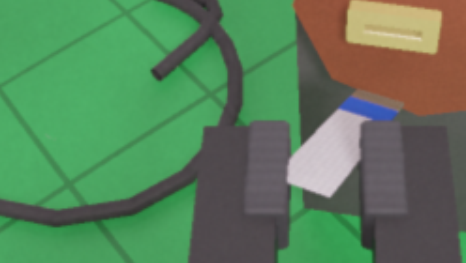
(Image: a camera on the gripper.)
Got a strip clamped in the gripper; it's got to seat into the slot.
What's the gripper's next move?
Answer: Swing the strip's back end 16° right and 21° away from the camera, pivoting on its tip. Move the strip 7.7 mm toward the camera. Then guide it straight in.
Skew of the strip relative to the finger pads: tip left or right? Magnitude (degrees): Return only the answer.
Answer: right, 24°
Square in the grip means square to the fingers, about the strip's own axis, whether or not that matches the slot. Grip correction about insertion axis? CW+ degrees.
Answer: -7°
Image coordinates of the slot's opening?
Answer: (392, 31)
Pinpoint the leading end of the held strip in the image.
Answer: (380, 96)
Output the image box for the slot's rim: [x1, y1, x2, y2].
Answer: [364, 24, 421, 38]
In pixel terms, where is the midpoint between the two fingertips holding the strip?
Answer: (325, 140)
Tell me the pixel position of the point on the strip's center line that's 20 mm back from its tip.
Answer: (342, 140)
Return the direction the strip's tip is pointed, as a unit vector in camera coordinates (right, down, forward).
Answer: [0.40, -0.47, 0.78]
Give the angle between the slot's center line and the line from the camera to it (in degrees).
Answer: 43°
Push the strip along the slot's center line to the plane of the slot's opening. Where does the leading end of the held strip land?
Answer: (387, 57)
